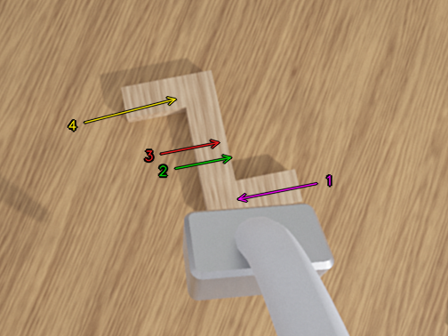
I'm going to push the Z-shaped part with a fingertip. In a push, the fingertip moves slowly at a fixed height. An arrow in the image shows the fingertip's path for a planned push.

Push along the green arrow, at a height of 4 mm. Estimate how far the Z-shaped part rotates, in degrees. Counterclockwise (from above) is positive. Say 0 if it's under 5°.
17

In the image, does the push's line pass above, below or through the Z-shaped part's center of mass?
Below it

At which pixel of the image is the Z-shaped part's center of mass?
(209, 145)
